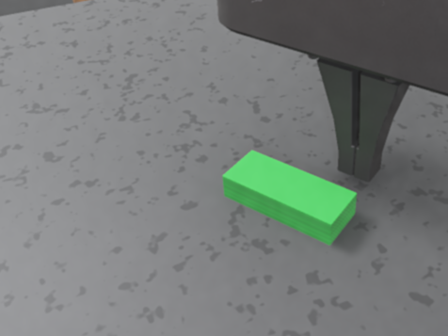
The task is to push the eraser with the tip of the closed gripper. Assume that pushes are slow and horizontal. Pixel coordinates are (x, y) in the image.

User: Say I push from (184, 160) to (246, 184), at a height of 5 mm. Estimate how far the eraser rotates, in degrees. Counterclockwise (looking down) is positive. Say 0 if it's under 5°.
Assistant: 0
